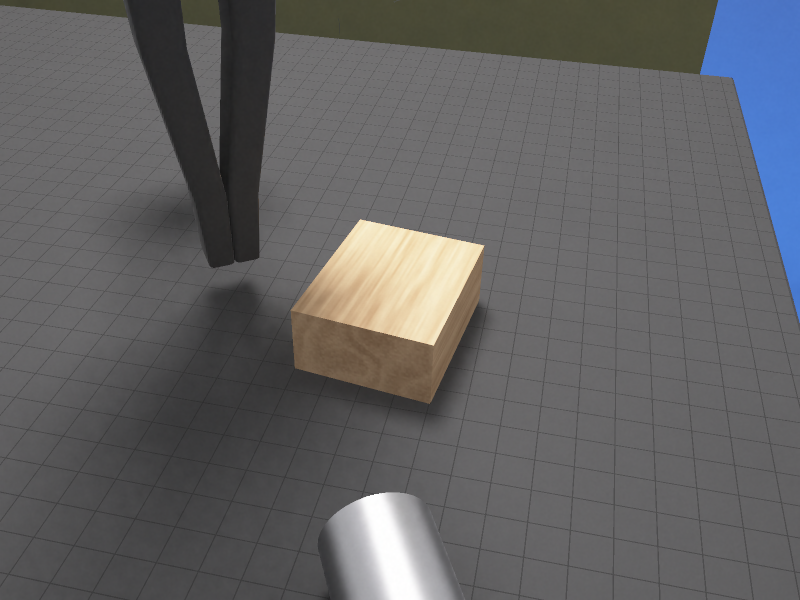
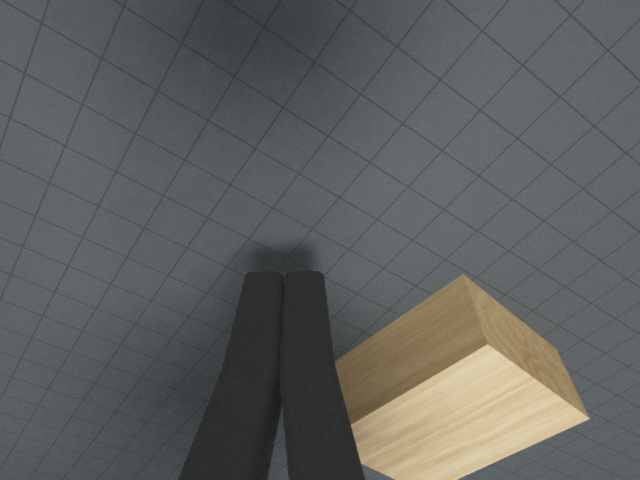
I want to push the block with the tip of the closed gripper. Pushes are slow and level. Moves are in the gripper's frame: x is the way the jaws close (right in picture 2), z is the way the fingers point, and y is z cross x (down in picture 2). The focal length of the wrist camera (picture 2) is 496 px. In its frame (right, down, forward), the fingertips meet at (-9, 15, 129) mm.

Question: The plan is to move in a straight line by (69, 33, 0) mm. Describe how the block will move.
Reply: It slides, and turns clockwise by about 45° (seen from above).
